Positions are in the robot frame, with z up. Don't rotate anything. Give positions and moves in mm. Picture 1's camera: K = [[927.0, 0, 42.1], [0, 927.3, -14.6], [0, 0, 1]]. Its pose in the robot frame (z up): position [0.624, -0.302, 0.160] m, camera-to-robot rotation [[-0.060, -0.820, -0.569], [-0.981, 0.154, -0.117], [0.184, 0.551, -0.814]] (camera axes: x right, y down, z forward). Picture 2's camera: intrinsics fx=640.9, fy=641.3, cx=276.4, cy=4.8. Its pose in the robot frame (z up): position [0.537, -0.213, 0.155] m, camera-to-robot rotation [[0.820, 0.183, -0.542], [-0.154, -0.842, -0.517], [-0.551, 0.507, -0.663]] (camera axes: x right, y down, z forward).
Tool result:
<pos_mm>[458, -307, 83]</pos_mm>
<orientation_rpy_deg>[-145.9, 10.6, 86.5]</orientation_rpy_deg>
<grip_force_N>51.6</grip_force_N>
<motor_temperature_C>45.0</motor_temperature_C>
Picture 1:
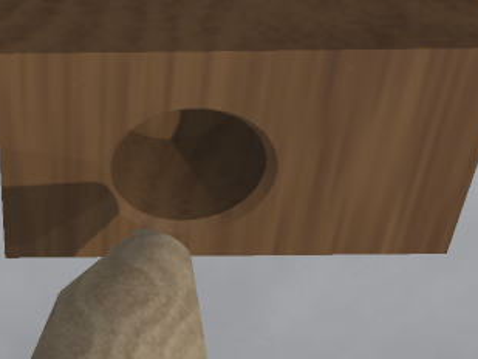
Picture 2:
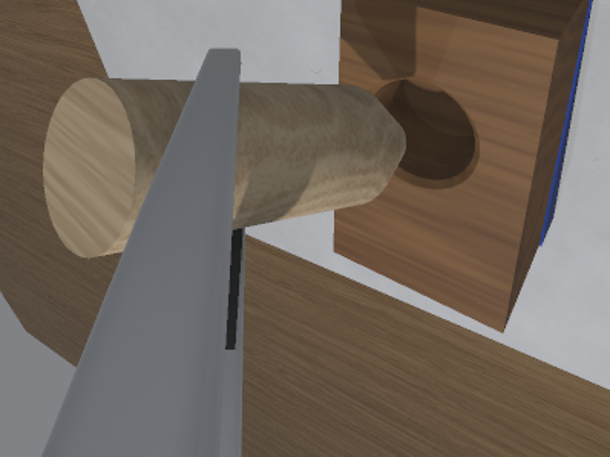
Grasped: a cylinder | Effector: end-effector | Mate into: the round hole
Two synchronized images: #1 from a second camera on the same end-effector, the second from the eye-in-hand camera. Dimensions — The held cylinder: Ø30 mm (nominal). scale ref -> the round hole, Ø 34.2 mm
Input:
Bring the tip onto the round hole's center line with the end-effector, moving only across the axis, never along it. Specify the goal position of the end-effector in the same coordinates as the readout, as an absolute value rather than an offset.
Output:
[459, -315, 84]
